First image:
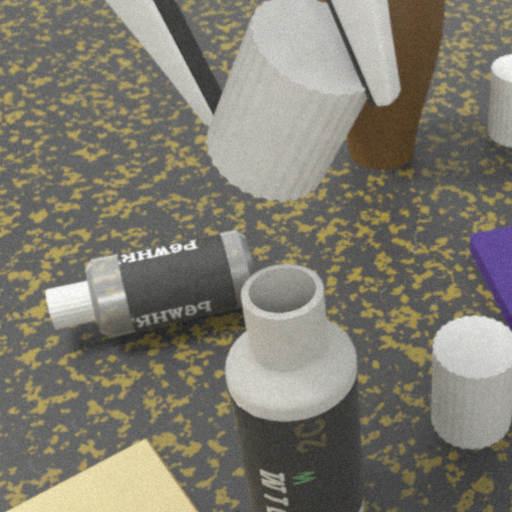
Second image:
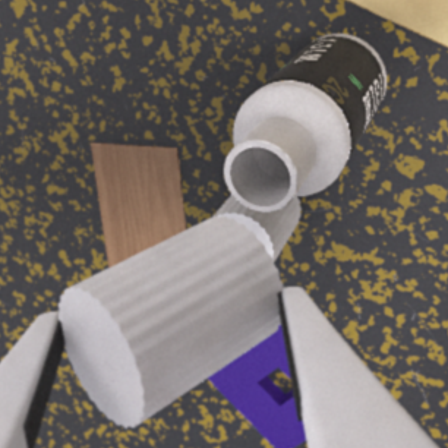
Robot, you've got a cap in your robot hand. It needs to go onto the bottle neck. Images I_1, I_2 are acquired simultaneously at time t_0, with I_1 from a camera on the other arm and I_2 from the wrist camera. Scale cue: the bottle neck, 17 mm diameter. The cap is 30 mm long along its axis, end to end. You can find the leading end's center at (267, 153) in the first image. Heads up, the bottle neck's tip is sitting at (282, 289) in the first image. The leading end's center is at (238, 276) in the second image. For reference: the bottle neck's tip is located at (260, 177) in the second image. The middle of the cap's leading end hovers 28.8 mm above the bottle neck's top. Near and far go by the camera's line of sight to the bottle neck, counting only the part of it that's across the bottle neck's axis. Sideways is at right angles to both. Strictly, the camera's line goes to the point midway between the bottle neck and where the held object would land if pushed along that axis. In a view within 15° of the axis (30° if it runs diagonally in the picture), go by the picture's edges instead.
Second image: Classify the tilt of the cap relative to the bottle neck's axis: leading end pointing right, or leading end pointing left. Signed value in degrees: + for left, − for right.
-21

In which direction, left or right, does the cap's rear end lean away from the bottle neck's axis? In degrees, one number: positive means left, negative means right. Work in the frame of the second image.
+21

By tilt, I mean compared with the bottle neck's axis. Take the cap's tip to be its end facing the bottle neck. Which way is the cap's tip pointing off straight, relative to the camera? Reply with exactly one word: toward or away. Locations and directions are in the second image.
toward

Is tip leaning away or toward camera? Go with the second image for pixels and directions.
toward

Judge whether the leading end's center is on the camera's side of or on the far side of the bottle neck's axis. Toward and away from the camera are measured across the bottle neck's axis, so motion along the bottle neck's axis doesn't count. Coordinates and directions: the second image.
Far side

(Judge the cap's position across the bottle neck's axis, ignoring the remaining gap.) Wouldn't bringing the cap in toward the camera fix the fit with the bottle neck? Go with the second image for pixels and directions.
Yes

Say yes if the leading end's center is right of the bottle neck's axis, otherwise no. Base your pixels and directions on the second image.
Yes
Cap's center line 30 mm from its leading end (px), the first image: (317, 44)
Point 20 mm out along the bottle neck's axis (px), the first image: (273, 215)
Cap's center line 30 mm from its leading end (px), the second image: (99, 357)
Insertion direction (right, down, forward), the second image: [0.32, -0.30, 0.90]
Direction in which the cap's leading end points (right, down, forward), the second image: [0.71, -0.27, 0.65]
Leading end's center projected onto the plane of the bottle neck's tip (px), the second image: (284, 208)
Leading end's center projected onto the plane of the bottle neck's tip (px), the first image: (280, 262)
